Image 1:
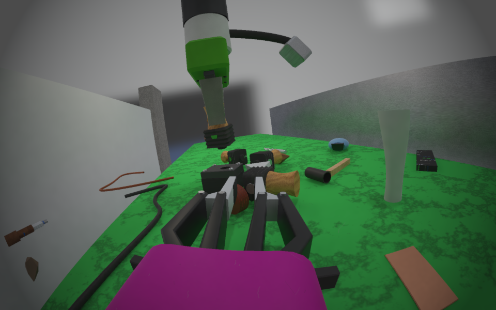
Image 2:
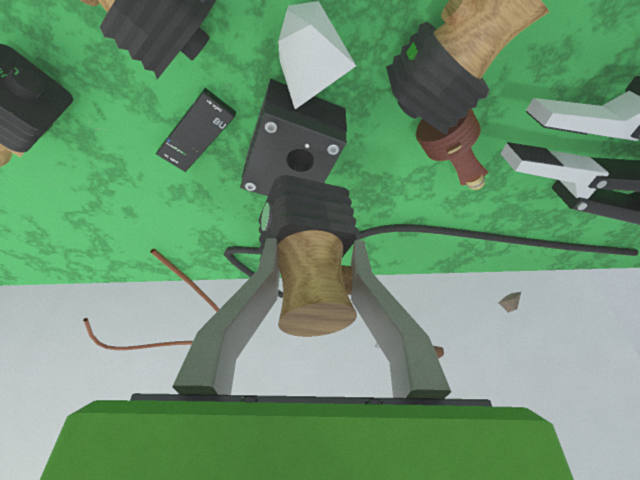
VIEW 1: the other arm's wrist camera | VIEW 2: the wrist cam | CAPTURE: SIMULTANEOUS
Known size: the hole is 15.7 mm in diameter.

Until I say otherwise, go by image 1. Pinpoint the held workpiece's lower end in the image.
(222, 148)

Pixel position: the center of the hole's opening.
(225, 167)

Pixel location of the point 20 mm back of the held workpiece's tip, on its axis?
(219, 135)

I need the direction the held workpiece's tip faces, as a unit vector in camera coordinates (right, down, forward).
[0.17, 0.94, 0.30]

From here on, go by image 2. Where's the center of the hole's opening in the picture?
(300, 160)

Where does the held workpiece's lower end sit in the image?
(301, 198)

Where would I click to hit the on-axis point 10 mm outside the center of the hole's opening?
(299, 172)

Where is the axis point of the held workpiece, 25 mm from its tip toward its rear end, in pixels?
(306, 238)

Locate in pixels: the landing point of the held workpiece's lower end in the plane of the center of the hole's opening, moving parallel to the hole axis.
(304, 160)

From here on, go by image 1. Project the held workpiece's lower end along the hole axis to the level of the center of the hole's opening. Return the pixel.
(225, 168)

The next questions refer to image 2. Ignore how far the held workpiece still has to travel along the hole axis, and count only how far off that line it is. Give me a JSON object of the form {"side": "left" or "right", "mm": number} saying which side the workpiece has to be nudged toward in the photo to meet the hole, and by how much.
{"side": "left", "mm": 2.0}

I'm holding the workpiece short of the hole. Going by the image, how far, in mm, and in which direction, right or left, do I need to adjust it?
2.0 mm, left

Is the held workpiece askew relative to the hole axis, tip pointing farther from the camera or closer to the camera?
closer

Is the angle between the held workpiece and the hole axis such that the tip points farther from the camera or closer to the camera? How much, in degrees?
2° closer

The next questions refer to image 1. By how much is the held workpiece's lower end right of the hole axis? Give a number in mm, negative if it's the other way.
0.3
